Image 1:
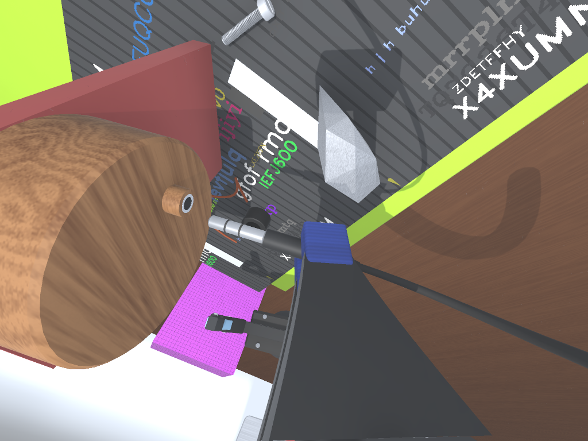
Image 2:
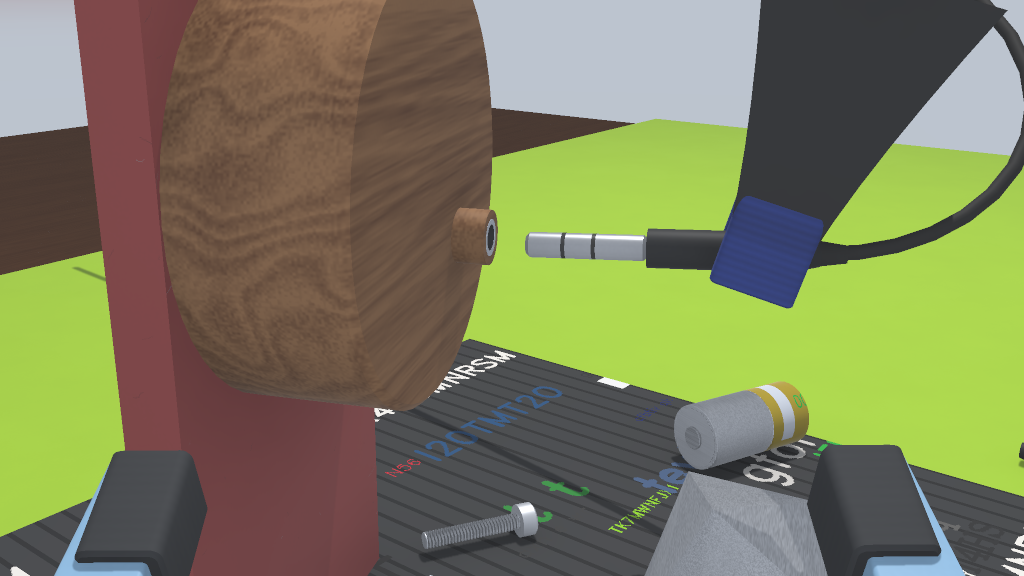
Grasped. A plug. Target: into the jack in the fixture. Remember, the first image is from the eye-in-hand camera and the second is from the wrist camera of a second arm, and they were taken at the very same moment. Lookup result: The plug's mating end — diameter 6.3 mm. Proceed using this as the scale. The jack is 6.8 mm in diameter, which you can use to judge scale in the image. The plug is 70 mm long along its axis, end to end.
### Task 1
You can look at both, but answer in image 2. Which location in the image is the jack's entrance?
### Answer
(490, 237)
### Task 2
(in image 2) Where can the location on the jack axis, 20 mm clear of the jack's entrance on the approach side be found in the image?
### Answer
(566, 243)
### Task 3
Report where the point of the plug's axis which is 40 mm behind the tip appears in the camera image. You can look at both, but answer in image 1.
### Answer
(285, 243)
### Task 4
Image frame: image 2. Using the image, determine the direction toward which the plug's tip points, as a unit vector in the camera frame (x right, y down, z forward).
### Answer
[-0.97, -0.04, 0.22]
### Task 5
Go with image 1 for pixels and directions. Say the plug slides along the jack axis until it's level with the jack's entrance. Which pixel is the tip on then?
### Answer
(189, 214)
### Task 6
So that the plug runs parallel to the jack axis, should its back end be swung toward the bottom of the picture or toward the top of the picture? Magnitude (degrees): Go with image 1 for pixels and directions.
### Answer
Up, 0.6°
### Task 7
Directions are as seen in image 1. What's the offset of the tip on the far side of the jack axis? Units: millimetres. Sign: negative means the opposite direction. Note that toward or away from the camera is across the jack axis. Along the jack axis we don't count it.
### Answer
4.9
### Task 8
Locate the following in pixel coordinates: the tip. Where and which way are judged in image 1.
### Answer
(210, 220)
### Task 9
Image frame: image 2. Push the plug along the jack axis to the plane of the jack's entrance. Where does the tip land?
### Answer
(483, 241)
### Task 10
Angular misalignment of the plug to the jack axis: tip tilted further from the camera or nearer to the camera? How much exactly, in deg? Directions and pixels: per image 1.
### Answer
Further, 2.5°
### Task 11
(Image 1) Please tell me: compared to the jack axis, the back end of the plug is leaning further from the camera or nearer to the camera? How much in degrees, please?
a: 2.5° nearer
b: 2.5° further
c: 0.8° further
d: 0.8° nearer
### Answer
a
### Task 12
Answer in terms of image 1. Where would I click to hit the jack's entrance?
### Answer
(187, 203)
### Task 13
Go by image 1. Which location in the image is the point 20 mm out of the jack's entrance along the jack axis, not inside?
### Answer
(226, 214)
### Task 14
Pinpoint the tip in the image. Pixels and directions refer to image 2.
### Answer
(526, 244)
